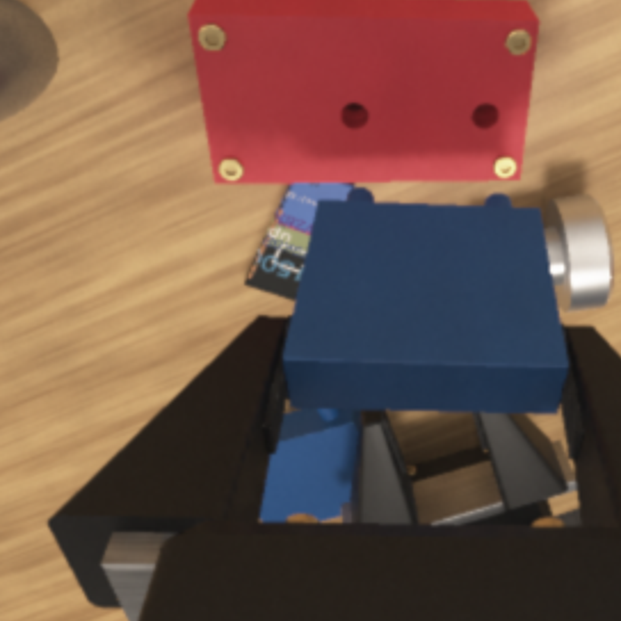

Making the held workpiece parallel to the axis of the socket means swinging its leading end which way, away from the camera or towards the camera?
Away
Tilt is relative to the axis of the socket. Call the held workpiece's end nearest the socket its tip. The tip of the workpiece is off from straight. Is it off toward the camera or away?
toward
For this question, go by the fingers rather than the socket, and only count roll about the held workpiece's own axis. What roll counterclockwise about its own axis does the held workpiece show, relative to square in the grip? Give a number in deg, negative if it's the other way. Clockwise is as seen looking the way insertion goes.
0.0
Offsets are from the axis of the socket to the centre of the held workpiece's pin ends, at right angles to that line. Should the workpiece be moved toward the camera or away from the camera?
toward the camera
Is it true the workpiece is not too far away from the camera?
No
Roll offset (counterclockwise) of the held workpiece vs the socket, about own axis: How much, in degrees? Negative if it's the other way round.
0.0
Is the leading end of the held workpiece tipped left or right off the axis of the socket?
Right
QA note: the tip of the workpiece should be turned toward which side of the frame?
Left
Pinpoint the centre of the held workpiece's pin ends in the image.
(429, 200)
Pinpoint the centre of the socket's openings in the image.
(420, 116)
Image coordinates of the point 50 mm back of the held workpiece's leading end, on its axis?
(427, 328)
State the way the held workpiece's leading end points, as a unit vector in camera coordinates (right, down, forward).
[-0.02, -0.64, 0.77]
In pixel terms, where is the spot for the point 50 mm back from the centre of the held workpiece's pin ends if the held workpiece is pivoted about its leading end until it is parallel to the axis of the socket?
(450, 319)
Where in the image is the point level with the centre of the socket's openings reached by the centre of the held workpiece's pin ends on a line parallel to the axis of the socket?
(422, 161)
